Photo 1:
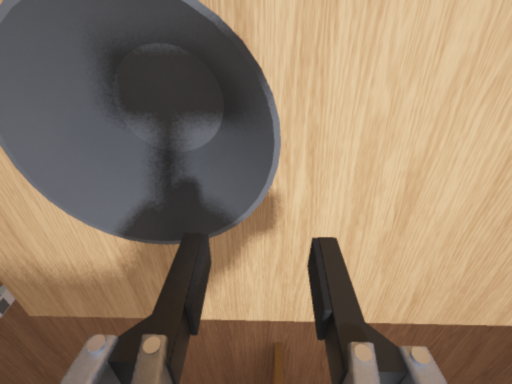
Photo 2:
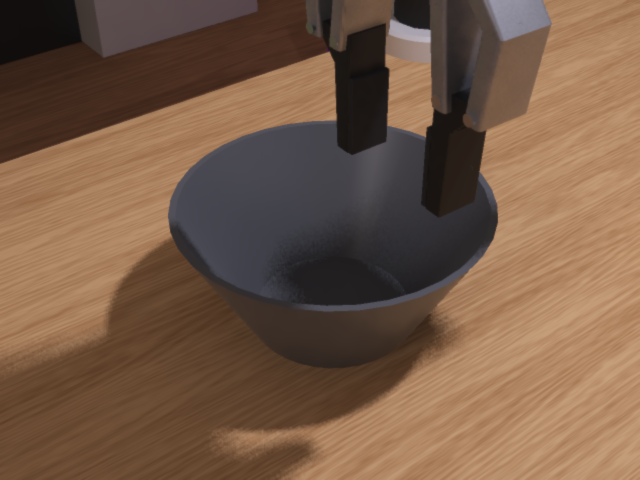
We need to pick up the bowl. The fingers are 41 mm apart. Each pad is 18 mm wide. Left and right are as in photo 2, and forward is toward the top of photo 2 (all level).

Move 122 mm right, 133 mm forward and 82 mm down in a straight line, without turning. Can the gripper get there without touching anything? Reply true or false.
true
